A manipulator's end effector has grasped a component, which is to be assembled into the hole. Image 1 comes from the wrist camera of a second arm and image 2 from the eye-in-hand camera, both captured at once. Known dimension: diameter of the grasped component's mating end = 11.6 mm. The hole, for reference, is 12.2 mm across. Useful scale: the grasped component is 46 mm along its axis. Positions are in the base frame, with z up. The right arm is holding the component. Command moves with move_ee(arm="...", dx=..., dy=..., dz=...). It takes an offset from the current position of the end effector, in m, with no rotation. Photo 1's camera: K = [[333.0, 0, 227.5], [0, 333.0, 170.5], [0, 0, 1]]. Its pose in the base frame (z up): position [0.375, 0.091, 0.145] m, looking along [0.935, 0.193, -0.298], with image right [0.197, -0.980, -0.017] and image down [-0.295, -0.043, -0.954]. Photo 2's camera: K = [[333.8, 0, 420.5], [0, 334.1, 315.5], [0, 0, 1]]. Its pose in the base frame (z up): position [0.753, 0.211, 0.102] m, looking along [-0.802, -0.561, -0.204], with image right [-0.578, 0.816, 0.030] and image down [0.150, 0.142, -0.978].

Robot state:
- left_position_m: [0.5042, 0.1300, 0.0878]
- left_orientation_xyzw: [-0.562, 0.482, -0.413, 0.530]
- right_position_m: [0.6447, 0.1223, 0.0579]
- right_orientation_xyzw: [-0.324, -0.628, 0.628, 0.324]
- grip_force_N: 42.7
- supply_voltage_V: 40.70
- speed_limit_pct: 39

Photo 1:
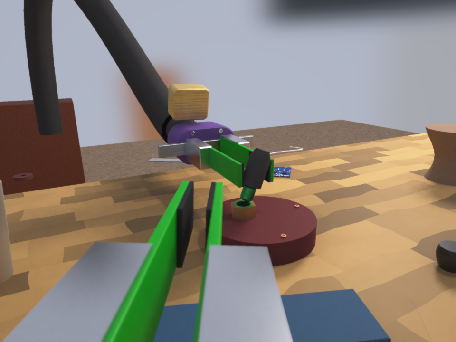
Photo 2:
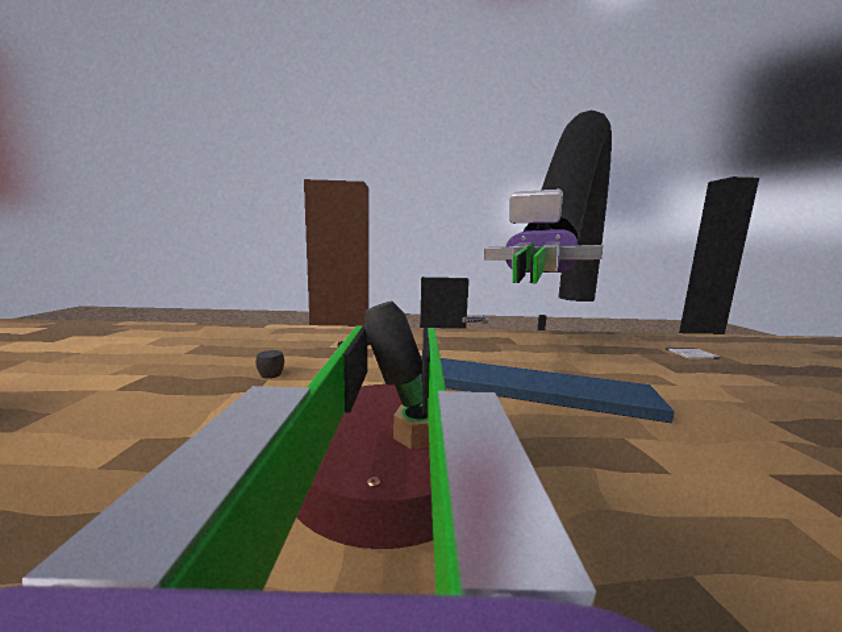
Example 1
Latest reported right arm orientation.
[-0.324, -0.628, 0.628, 0.324]

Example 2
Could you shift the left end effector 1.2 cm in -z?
move_ee(arm="left", dx=0.0000, dy=0.0000, dz=-0.0120)
